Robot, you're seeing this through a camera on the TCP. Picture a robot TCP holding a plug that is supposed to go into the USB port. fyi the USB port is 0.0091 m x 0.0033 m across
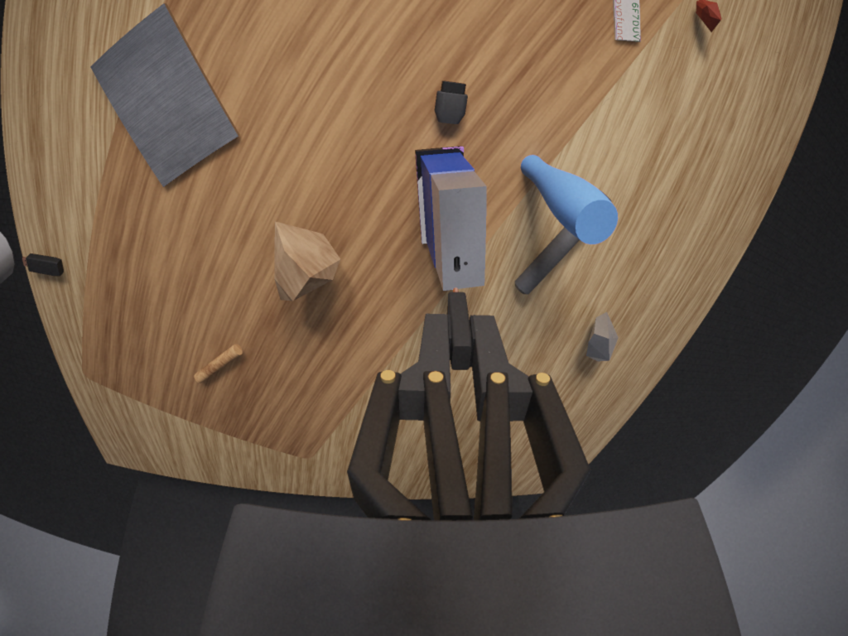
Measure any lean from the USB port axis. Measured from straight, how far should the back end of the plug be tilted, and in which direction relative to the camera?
5°, away from the camera
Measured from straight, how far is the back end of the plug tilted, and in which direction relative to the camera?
5°, toward the camera
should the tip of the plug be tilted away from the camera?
no
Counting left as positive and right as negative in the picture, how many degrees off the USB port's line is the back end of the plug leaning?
7°
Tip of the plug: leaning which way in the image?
Right
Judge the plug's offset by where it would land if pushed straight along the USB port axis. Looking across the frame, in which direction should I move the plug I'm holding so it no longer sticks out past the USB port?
To the right.
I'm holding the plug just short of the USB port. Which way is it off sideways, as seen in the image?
Left.
